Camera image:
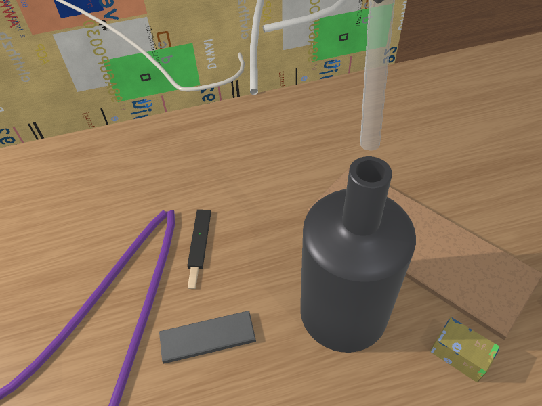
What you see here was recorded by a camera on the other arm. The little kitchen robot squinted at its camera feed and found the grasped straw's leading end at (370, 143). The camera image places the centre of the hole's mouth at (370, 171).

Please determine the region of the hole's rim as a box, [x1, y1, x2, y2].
[356, 160, 385, 182]

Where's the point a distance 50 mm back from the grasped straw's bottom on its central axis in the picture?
(381, 9)

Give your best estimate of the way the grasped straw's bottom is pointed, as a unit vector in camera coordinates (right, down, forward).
[0.09, 0.67, 0.74]

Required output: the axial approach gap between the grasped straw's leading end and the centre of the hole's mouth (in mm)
11.0 mm

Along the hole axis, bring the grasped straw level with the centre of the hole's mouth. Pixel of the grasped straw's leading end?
(366, 164)

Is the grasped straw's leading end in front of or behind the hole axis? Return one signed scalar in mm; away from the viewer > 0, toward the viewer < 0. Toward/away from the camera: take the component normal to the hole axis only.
+2.8

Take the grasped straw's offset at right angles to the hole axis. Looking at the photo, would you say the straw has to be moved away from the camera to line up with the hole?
No

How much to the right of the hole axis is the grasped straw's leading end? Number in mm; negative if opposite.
-2.0

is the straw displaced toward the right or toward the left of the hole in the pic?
toward the left

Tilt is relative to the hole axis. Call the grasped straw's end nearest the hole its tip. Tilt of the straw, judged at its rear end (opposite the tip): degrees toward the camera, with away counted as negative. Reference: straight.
-3°

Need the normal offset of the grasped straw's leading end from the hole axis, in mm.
3.4 mm
